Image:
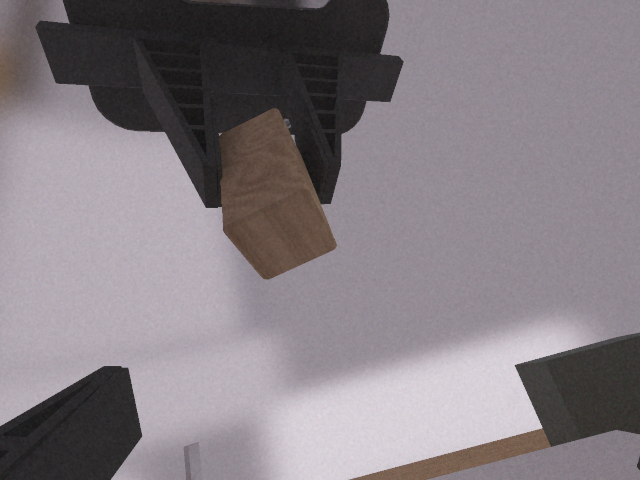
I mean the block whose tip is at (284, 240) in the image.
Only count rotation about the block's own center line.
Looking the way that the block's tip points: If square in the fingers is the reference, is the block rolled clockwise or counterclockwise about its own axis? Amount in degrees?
30 degrees clockwise
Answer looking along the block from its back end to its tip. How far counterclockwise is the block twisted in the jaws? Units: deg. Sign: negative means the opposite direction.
-30
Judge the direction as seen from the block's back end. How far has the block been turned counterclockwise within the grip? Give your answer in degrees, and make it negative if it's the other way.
-30
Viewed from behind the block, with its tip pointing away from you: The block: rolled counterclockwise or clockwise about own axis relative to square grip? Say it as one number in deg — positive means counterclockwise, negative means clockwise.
-30
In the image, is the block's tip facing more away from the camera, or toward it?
Toward
